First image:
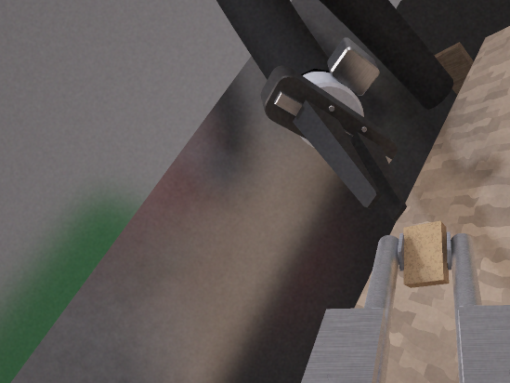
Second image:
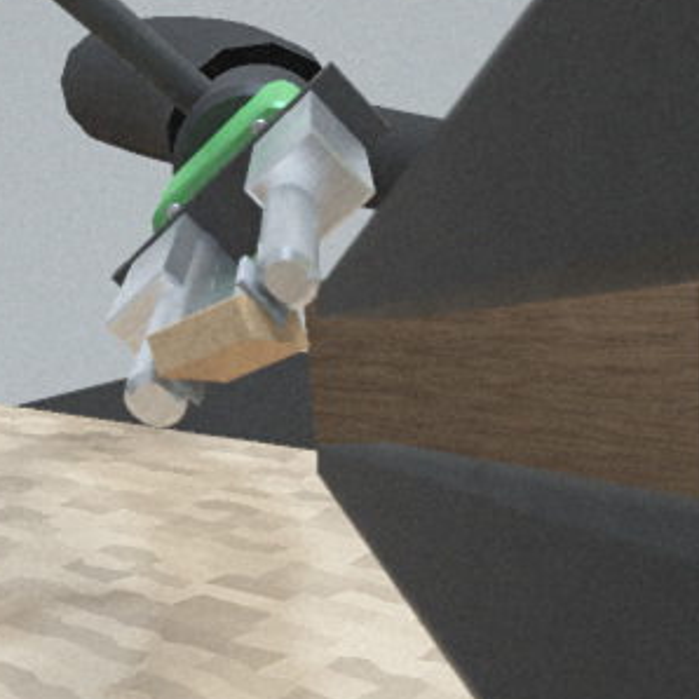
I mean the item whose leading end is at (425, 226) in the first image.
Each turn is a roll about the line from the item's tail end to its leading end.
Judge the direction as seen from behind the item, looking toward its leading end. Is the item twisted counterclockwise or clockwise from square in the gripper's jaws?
counterclockwise
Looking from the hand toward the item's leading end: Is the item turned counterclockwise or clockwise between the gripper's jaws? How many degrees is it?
counterclockwise, 18 degrees
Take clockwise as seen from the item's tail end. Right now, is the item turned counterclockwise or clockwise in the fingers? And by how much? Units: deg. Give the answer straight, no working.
counterclockwise, 18 degrees
